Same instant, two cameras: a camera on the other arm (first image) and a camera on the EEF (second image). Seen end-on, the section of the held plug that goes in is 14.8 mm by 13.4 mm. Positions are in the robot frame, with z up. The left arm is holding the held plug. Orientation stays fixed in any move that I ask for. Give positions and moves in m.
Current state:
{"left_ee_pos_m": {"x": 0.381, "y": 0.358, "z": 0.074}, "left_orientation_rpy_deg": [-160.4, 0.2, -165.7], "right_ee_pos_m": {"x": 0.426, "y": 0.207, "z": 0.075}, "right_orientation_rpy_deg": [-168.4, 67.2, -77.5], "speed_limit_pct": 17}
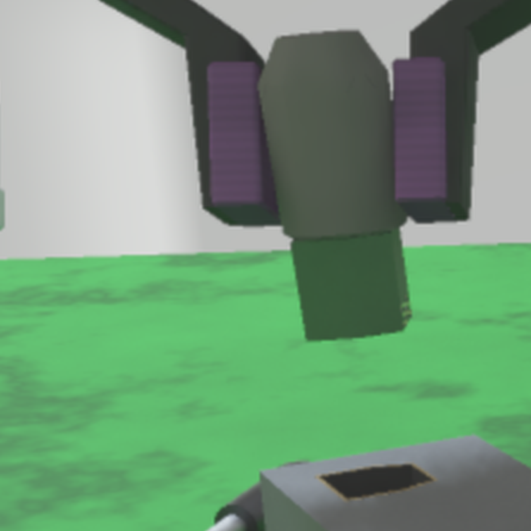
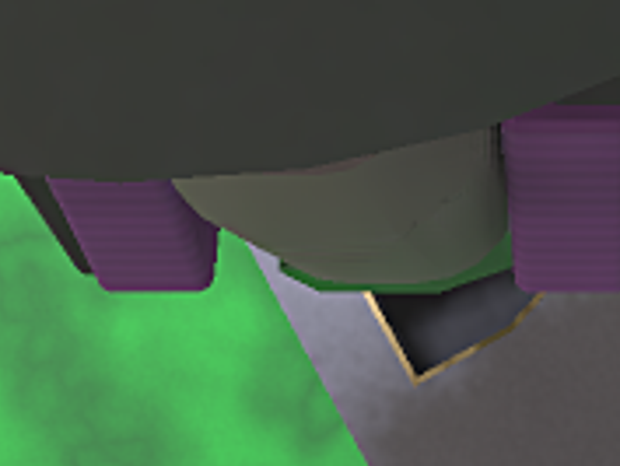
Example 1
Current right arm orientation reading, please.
[-168.4, 67.2, -77.5]
